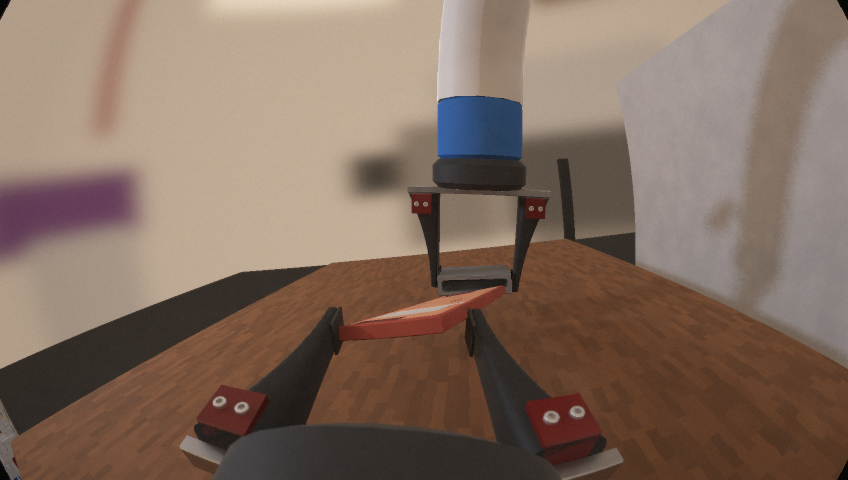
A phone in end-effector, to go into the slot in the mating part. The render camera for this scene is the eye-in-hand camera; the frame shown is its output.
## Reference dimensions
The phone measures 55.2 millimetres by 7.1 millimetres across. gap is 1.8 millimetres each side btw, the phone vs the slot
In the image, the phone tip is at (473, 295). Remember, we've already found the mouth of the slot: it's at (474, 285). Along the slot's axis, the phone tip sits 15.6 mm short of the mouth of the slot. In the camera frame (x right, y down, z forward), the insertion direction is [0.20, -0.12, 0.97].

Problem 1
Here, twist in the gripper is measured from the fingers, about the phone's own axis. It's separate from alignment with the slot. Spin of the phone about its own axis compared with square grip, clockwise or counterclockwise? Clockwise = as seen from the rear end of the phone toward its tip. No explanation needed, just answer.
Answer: counterclockwise
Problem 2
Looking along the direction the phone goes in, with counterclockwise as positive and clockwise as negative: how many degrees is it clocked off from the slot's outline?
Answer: 11°
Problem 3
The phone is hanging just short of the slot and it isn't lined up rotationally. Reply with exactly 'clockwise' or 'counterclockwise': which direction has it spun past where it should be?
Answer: counterclockwise
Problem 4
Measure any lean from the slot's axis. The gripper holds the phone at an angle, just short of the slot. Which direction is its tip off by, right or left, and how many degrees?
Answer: Right, 15 degrees
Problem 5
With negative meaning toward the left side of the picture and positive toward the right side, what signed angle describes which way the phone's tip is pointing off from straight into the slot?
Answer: +15°
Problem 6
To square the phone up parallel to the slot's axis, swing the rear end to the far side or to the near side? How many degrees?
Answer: 8° to the far side
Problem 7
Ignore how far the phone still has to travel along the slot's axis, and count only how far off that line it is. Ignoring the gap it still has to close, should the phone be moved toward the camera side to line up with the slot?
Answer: Yes
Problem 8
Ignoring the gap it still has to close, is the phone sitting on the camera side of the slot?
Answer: No
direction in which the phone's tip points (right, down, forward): [0.43, 0.05, 0.90]
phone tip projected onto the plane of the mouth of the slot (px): (474, 289)
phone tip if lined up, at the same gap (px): (473, 290)
